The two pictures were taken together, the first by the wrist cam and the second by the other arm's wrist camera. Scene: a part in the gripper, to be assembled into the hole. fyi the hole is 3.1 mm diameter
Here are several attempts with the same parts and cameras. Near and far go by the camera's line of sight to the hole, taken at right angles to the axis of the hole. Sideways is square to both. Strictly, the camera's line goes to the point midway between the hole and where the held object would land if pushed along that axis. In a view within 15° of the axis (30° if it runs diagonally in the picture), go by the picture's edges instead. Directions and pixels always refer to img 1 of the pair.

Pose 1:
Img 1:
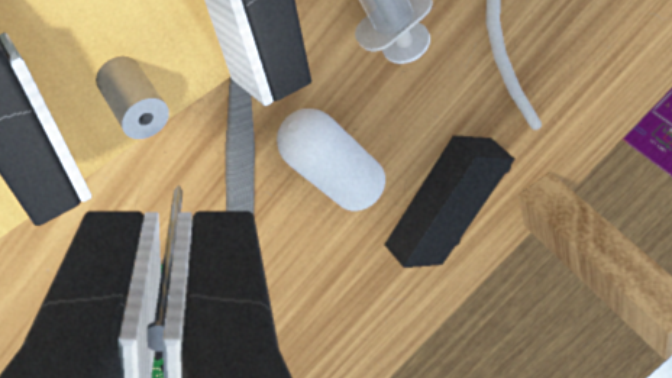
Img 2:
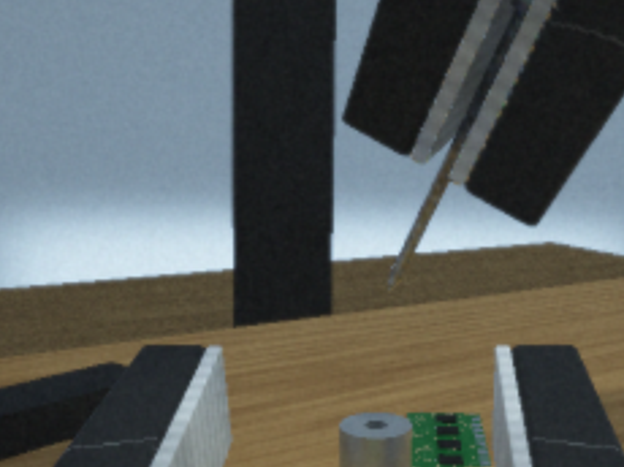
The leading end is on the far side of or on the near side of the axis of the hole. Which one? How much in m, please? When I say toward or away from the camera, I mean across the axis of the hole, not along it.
Far side, 0.0010 m
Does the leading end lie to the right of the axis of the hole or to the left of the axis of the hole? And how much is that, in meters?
Left, 0.0014 m
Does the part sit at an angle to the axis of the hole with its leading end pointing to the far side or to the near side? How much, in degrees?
Far side, 27 degrees
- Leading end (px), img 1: (179, 185)

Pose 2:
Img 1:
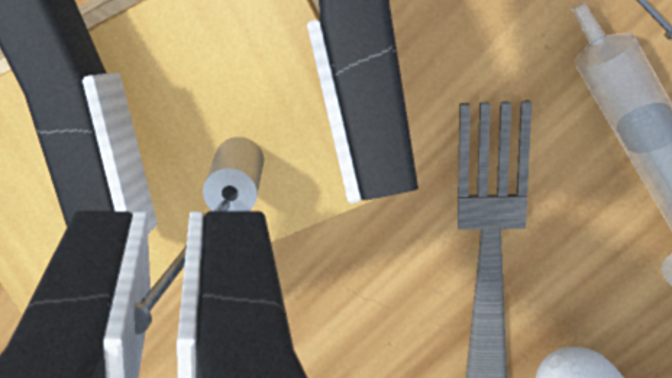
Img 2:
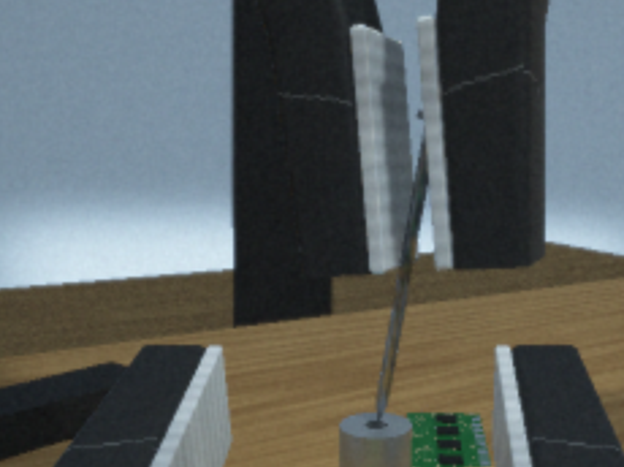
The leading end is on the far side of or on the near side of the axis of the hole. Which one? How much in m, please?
Far side, 0.0010 m
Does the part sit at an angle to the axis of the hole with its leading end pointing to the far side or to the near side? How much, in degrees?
Far side, 1 degree
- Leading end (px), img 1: (229, 199)

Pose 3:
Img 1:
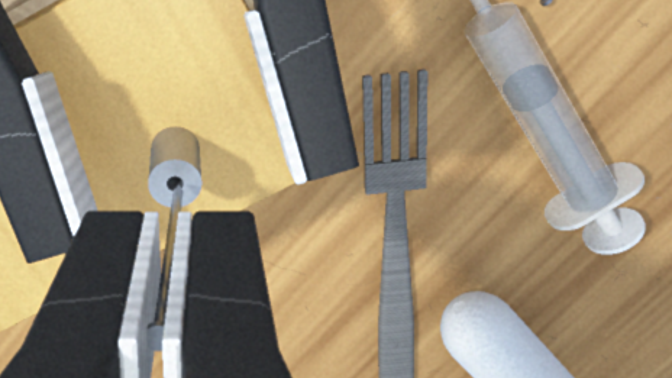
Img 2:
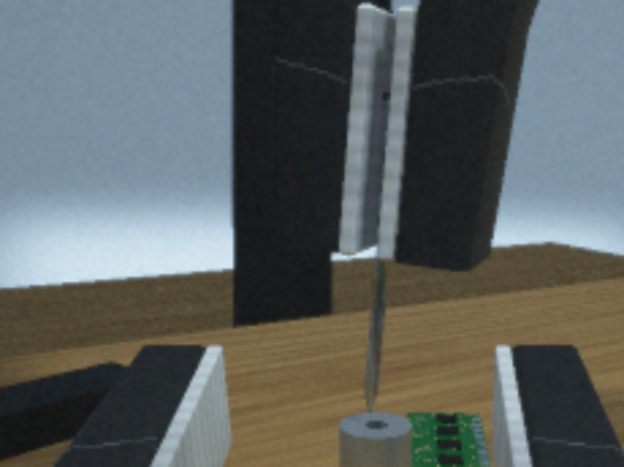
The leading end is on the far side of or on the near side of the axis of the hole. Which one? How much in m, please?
Near side, 0.0007 m
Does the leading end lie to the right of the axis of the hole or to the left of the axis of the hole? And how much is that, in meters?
Right, 0.0007 m
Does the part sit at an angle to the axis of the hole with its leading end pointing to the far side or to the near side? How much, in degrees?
Near side, 1 degree
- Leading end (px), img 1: (179, 185)

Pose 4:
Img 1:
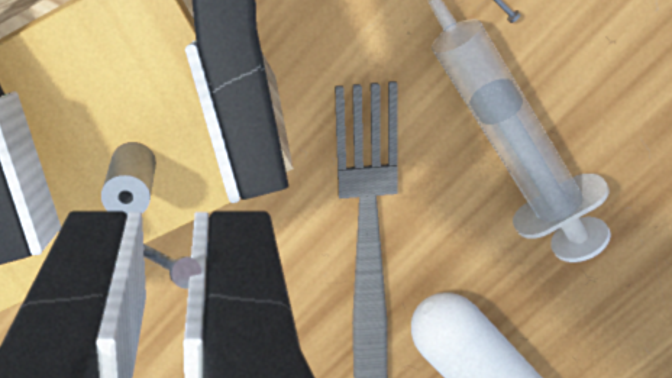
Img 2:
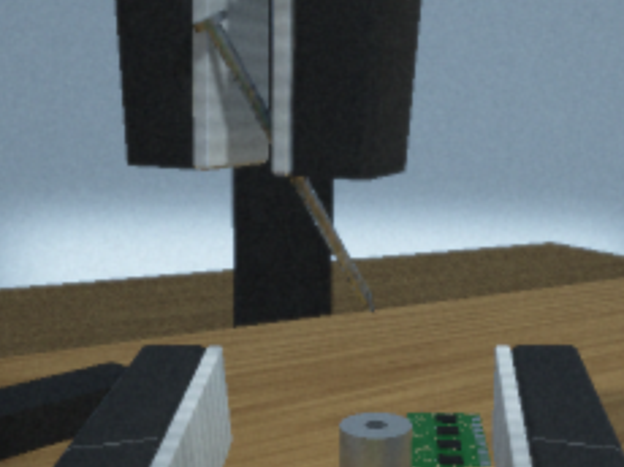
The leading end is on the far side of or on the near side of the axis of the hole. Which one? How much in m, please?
Near side, 0.0009 m
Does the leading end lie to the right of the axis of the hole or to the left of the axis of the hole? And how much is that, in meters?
Right, 0.0001 m
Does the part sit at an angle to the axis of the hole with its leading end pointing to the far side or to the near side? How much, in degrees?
Far side, 29 degrees
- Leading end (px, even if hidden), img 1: (117, 235)
